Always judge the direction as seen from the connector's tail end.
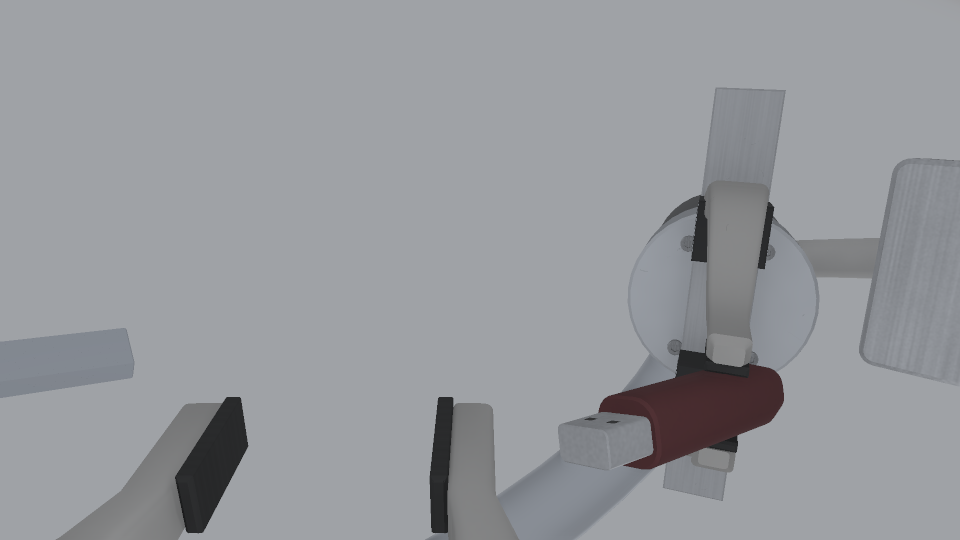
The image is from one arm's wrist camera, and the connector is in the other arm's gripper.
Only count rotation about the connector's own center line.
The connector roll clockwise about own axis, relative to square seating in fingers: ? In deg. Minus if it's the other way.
17
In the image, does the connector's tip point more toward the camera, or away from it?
Toward
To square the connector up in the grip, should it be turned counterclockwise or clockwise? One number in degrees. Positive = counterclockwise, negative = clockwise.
17
